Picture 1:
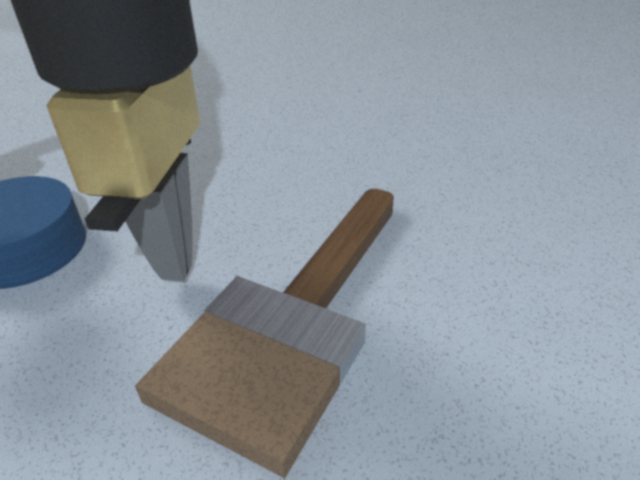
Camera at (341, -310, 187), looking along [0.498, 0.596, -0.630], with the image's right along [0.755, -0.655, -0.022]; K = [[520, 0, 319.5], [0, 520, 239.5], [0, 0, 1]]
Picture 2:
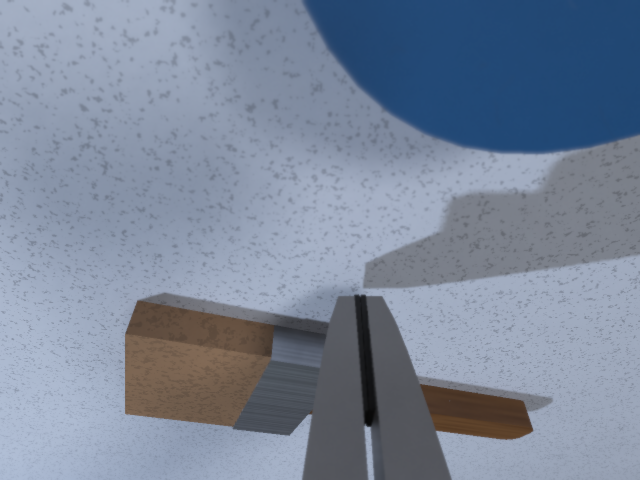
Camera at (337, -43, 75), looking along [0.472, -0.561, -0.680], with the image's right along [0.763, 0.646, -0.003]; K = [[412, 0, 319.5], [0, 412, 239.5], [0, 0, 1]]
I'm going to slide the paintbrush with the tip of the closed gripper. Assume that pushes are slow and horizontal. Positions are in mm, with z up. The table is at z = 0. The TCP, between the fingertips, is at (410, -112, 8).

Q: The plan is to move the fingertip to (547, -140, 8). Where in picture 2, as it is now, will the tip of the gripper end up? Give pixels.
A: (522, 432)

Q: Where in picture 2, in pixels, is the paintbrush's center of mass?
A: (296, 389)

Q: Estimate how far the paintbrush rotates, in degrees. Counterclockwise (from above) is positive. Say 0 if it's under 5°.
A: -9
